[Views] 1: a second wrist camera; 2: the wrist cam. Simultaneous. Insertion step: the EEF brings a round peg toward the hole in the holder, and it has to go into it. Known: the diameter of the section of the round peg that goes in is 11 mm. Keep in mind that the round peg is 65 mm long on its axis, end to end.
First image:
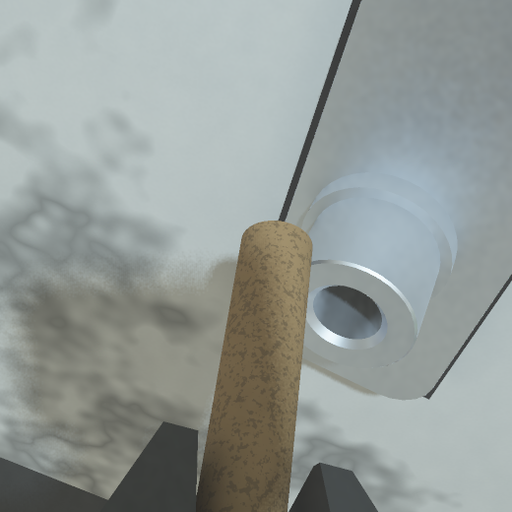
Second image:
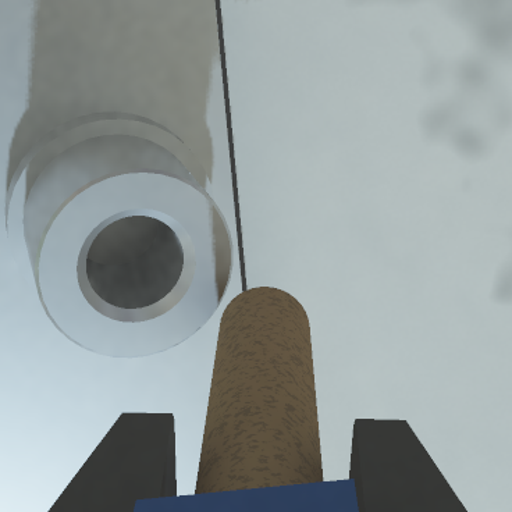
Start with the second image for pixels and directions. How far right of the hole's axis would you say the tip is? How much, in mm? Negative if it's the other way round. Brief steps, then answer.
Tip at (264, 330), hole at (137, 266)
Gap along the axis ≈ 1.8 mm
Pushed straight in, it lands at (260, 324)
Its miss has a component of 122.8 px right
Scale that way ≈ 8.18 px/mm
Offset = 122.8 / 8.18 = 15.0 mm
=> +15.0
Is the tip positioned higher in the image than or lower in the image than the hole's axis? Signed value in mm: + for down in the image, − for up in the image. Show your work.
Tip at (264, 330), hole at (137, 266)
Gap along the axis ≈ 1.8 mm
Pushed straight in, it lands at (260, 324)
Its miss has a component of 71.9 px down in the image
Scale that way ≈ 7.79 px/mm
Offset = 71.9 / 7.79 = 9.2 mm
=> +9.2
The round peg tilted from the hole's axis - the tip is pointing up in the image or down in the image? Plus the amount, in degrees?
Down, 4°
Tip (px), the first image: (276, 244)
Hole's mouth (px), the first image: (344, 318)
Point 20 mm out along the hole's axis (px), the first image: (304, 411)
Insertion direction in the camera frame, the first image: [0.38, -0.61, 0.70]
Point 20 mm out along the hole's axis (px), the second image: (172, 334)
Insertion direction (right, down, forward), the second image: [-0.29, -0.23, 0.93]
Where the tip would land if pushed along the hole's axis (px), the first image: (280, 237)
